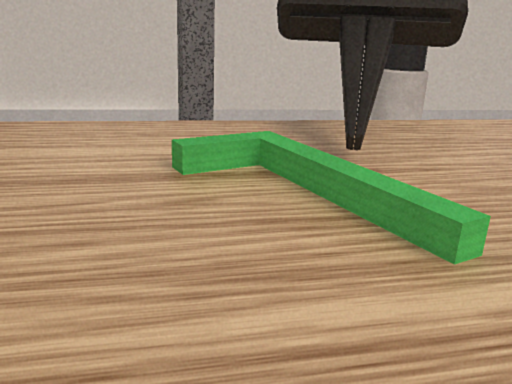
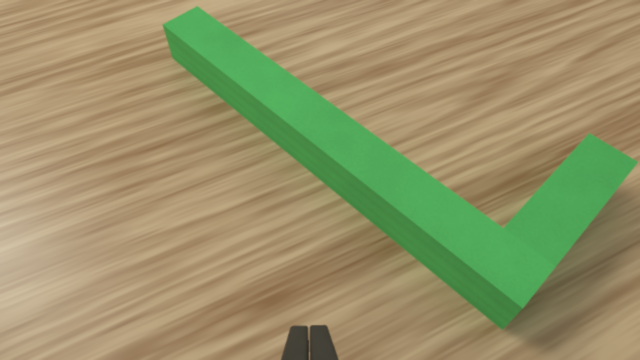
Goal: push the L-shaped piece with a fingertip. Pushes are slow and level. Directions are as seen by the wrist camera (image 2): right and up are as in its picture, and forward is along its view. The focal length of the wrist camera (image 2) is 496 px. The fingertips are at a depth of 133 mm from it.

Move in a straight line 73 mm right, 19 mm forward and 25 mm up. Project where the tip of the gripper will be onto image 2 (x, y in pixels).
[548, 246]

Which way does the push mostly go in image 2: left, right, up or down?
right

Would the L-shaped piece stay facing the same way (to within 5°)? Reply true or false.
false
